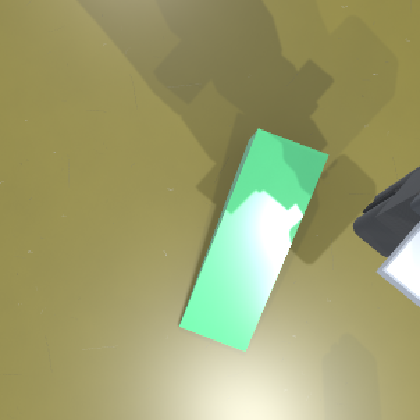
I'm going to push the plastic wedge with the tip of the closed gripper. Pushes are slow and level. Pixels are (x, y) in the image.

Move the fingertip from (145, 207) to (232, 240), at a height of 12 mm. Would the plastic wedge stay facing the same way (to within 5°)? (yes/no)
no
